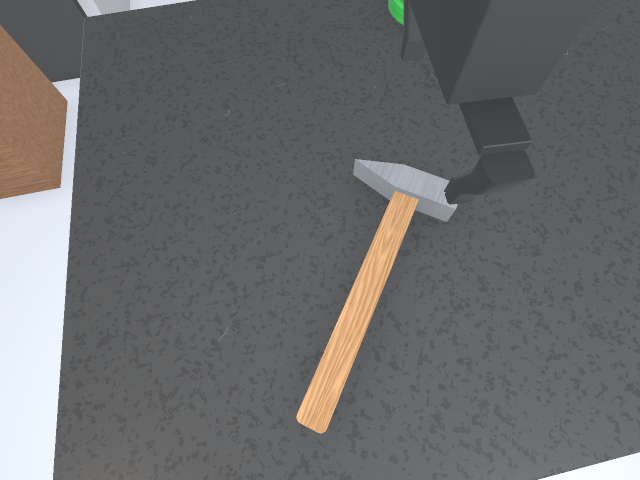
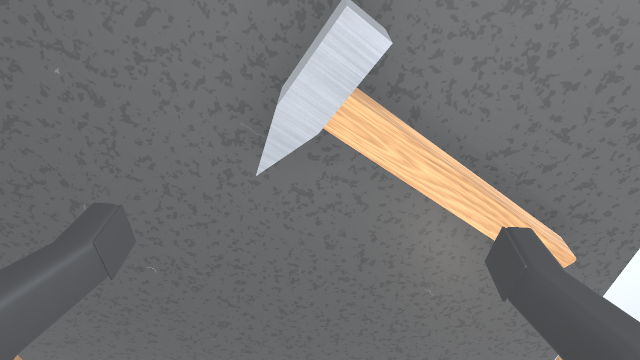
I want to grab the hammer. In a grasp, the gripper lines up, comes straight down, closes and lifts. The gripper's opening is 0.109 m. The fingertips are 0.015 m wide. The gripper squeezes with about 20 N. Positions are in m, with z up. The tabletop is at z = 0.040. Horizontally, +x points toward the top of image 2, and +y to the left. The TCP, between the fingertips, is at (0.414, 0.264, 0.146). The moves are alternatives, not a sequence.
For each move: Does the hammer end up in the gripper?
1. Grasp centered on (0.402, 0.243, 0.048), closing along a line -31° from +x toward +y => Yes.
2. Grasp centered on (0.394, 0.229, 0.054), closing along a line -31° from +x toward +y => Yes.
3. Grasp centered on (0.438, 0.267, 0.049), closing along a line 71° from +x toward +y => Yes.
